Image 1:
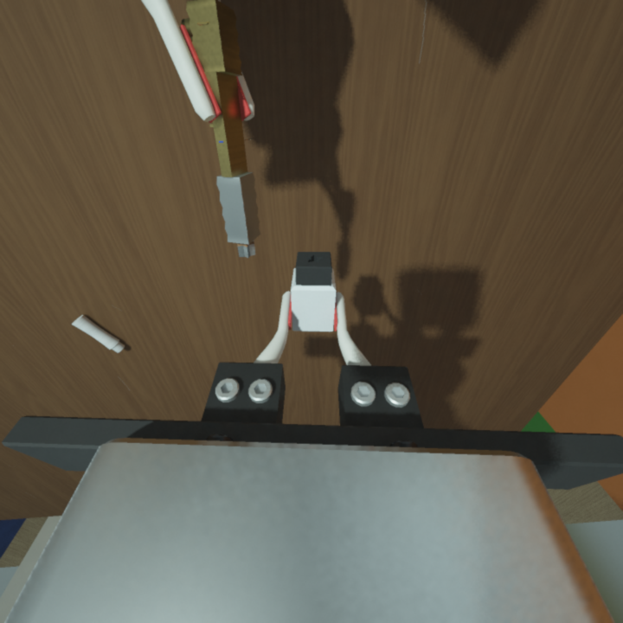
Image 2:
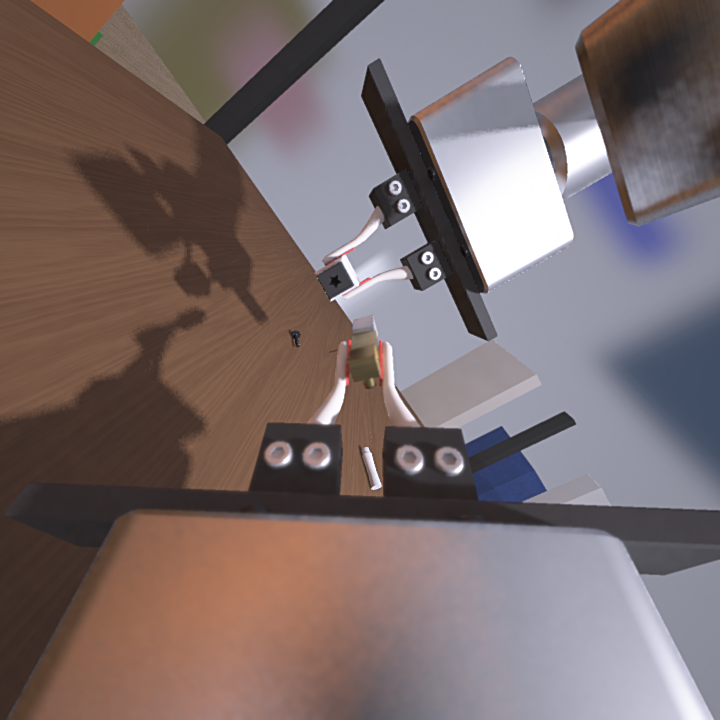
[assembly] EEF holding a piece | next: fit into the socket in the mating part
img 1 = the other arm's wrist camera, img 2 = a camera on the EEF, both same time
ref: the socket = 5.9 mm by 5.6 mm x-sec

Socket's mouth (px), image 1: x=313, y=258
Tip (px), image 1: x=247, y=254
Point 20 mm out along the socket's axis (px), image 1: x=315, y=194
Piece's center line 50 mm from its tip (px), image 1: x=214, y=26
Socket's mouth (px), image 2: x=334, y=281
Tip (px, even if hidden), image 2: x=365, y=321
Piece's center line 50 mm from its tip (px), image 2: x=364, y=365
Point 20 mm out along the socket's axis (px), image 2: x=329, y=287
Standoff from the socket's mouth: 2.7 mm
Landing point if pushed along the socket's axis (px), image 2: x=365, y=320
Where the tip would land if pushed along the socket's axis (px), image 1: x=248, y=262

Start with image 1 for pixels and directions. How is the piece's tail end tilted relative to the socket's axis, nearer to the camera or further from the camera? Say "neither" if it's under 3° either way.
neither

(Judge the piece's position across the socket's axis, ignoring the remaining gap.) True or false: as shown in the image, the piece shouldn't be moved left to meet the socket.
True

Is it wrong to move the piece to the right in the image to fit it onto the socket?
No

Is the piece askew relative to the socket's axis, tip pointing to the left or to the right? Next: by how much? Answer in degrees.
0°

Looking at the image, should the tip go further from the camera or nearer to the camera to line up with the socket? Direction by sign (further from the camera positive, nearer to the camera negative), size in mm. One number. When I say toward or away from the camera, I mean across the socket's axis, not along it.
+0.4

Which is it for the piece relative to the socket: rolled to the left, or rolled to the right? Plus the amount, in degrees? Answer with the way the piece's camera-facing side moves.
Left, 14°

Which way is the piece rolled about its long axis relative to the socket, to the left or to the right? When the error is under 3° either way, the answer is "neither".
Left

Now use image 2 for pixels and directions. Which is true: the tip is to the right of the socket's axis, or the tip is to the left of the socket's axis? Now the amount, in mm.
Right, 13.1 mm

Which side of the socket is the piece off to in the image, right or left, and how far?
Right, 13.1 mm
